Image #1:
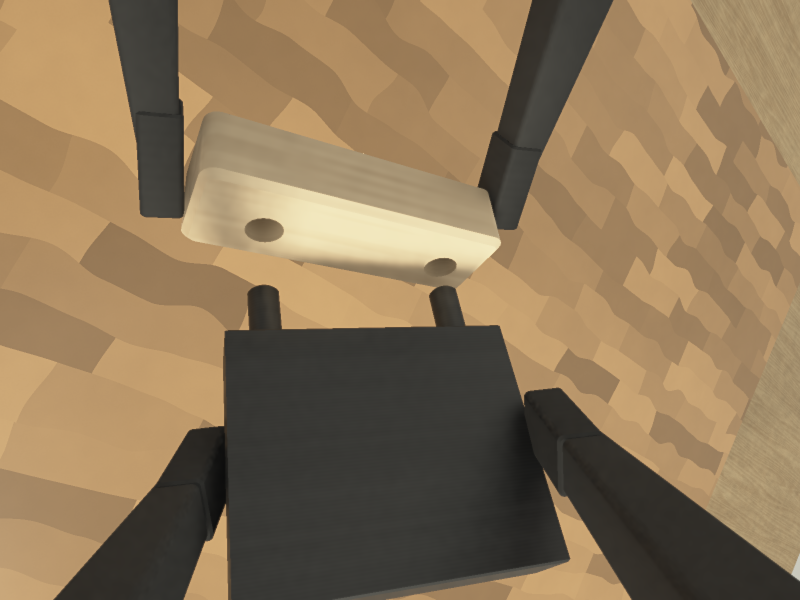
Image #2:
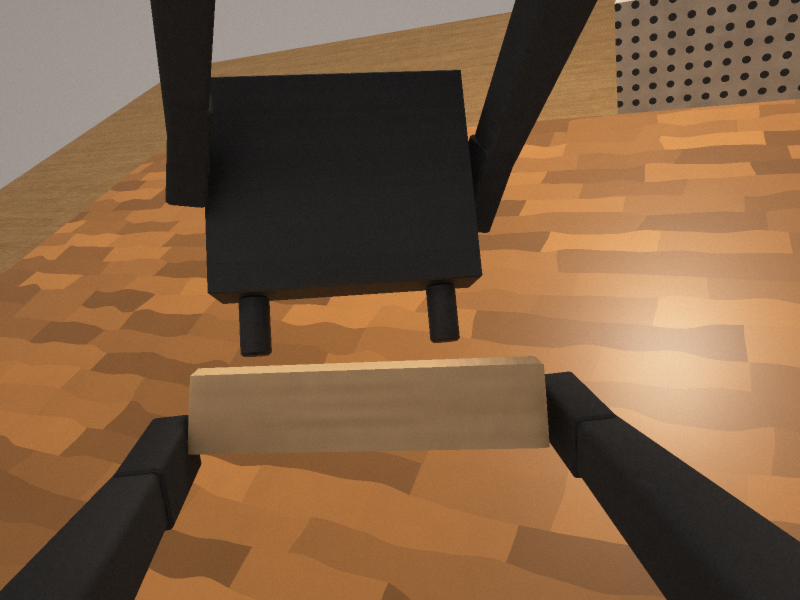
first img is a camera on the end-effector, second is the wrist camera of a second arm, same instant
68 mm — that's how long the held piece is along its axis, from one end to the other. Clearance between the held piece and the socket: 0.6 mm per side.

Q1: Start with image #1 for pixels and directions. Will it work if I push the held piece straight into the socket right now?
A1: No. Tilt the held piece's rear end 3 degrees left, pivoting on its leading end. Turn it 12 degrees clockwise, as seen from its rear end. Shift the held piece 1.4 mm right and 10.3 mm towards the camera. Then slide it straight in.
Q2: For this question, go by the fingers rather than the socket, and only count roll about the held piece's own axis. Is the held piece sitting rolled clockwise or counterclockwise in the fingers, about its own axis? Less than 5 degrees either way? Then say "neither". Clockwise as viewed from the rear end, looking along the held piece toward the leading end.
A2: Clockwise
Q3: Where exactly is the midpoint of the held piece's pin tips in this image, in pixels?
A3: (357, 291)
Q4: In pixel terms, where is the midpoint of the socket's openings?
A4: (358, 250)
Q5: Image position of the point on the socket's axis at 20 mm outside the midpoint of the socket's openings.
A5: (366, 324)
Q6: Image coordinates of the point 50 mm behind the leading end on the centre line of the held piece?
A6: (391, 497)
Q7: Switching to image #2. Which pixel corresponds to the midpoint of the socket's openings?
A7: (359, 366)
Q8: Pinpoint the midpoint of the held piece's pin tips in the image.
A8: (352, 348)
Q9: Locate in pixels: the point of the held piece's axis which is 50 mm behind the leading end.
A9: (338, 152)
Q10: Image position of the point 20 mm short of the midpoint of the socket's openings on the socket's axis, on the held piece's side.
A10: (357, 278)
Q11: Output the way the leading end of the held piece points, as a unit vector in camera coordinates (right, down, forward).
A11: [0.08, 0.98, -0.15]
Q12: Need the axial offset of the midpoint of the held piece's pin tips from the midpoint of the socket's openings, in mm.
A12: 5.0 mm
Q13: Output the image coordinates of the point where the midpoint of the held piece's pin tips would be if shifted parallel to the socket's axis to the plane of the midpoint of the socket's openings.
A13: (352, 369)
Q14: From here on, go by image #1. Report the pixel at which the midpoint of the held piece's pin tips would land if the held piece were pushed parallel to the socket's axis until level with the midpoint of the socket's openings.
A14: (355, 275)
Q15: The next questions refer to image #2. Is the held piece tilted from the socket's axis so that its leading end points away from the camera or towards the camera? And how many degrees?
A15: Away, 1 degree
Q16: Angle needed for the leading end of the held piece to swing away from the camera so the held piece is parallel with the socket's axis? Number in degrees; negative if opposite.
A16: -1
